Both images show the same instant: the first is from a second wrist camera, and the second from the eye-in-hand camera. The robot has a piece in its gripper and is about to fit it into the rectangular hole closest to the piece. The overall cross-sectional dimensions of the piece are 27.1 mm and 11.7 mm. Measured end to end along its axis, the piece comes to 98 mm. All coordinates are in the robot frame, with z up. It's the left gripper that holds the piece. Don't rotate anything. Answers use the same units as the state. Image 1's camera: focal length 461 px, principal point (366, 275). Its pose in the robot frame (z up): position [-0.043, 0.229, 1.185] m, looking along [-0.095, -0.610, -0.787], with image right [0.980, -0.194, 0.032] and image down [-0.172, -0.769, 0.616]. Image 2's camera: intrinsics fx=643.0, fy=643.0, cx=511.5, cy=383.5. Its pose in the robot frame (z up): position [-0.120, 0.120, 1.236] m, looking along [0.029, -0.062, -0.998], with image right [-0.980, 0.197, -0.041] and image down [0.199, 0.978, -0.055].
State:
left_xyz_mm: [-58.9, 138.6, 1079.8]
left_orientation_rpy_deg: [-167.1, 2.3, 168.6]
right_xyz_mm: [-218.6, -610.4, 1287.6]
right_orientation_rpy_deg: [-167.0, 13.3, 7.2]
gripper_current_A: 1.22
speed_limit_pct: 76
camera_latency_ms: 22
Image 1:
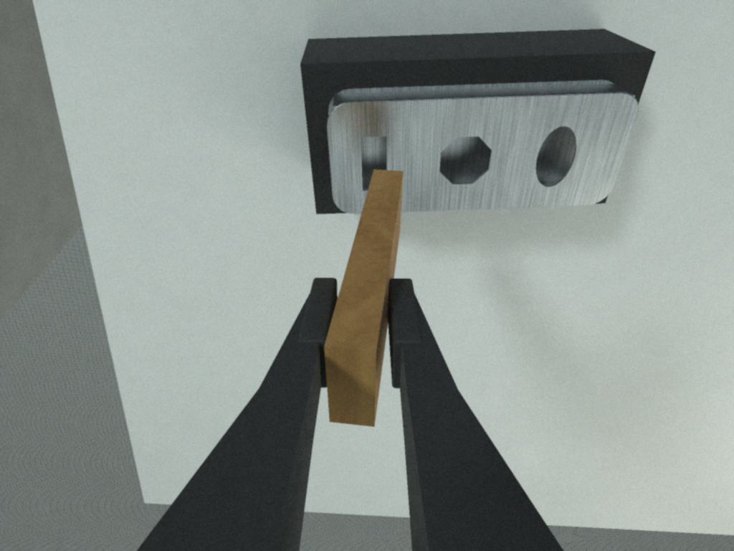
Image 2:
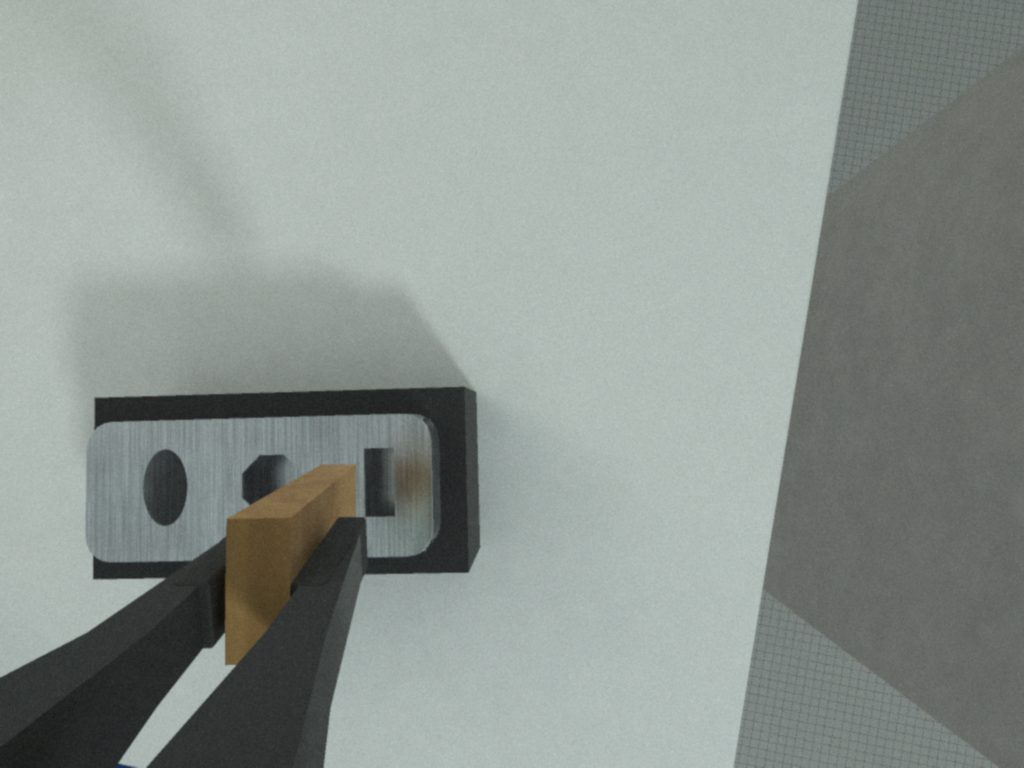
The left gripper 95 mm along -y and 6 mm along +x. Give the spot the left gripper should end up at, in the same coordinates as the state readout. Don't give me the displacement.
[-52.9, 43.6, 1079.8]

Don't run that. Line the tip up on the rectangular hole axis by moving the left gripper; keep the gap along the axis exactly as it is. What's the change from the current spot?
[-4.0, -2.6, 0.0]
